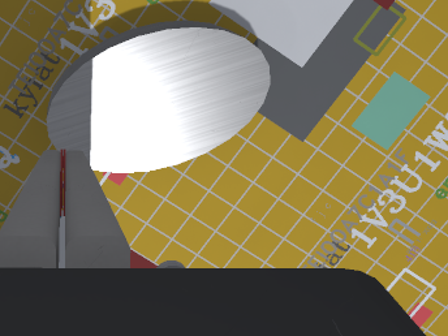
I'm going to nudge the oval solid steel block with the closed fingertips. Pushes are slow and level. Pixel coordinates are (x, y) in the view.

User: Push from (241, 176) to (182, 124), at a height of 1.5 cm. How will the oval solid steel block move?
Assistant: It slides along with almost no turn.
